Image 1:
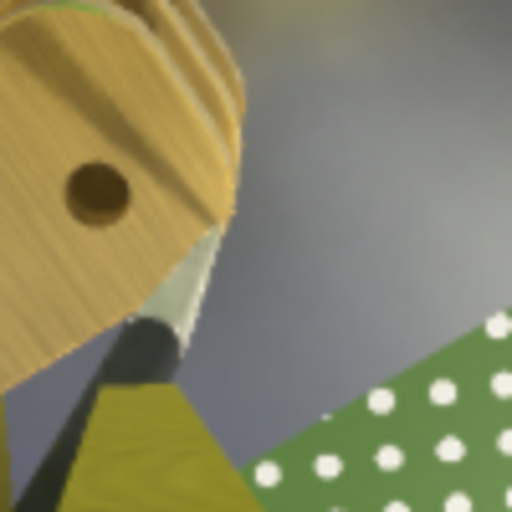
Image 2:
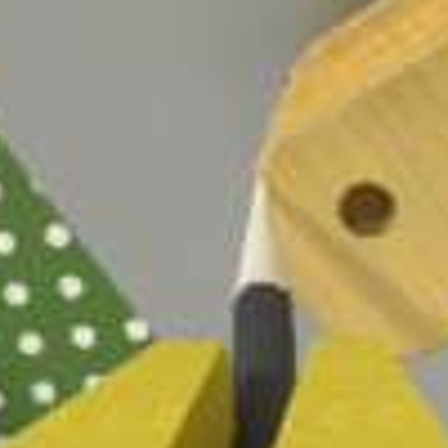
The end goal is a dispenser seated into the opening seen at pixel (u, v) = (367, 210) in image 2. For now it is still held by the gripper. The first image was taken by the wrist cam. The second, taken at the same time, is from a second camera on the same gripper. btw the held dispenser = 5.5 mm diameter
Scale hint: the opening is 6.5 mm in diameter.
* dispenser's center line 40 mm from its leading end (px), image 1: x=139, y=367

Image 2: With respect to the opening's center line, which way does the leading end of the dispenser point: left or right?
left

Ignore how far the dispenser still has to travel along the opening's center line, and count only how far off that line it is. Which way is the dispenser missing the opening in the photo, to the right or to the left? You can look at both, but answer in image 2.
It's missing it to the left.

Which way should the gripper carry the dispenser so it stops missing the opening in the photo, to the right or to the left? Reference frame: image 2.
It should carry it to the right.

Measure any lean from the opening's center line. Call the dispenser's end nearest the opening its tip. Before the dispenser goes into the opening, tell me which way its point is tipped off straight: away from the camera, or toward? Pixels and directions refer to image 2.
Away
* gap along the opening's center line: 0.2 mm
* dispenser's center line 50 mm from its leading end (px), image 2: x=264, y=371
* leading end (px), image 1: x=217, y=227
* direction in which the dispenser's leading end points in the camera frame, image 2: [-0.13, -0.44, 0.89]
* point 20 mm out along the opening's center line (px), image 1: x=75, y=255
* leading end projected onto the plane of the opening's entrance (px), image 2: x=262, y=183
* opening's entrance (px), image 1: x=96, y=195
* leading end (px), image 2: x=261, y=184
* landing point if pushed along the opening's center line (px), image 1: x=217, y=226
